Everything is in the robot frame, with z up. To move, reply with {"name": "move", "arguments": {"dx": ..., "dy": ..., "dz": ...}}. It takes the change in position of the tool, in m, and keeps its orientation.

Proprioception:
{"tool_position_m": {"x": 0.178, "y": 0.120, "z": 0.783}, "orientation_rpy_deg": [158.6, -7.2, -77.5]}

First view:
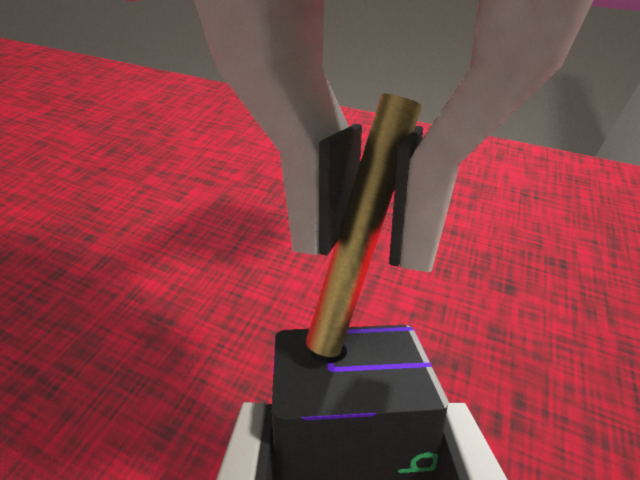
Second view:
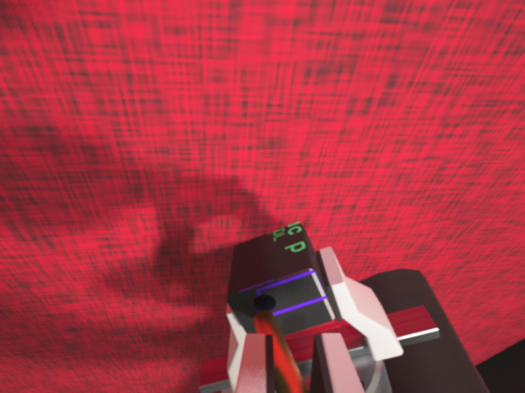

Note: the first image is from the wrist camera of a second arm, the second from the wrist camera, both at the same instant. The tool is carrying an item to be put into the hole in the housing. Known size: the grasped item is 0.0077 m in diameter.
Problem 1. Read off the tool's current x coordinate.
0.178
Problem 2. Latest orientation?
[158.6, -7.2, -77.5]
